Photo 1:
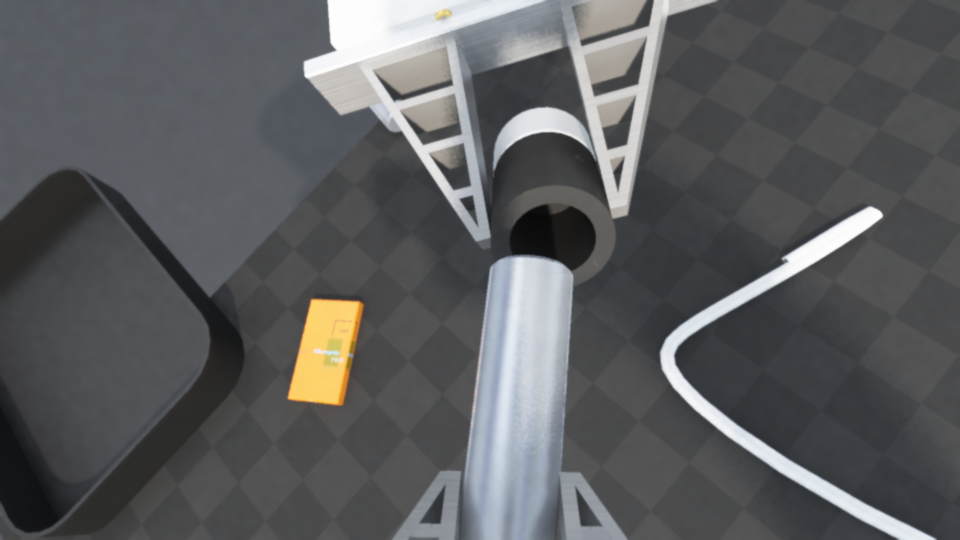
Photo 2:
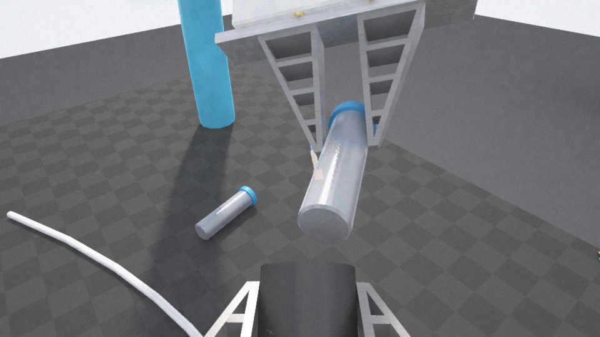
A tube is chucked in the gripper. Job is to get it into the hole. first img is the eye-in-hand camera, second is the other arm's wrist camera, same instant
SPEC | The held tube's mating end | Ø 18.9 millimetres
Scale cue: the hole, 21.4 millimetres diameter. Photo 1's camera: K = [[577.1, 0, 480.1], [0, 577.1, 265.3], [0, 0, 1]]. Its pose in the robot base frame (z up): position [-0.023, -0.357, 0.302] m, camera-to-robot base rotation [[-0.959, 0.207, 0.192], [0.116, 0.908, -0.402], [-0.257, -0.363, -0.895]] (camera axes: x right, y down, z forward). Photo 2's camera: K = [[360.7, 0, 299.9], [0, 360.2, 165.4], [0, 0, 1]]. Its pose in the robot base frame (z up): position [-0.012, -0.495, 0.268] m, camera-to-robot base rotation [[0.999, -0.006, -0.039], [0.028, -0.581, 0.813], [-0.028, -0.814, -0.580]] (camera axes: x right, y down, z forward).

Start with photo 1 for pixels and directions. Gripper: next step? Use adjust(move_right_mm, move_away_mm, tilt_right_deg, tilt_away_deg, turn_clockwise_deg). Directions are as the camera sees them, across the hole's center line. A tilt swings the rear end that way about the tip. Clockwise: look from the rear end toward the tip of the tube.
adjust(5.5, 1.1, 9, -31, 0)
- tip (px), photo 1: [531, 270]
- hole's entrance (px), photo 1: [552, 241]
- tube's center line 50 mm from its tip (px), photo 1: [509, 505]
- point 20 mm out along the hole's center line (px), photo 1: [558, 290]
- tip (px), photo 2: [323, 226]
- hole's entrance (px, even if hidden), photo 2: [307, 267]
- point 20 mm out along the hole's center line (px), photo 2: [307, 209]
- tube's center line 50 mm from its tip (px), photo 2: [347, 144]
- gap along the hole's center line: 13.3 mm
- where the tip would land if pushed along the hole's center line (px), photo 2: [324, 267]
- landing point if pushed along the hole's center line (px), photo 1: [529, 239]
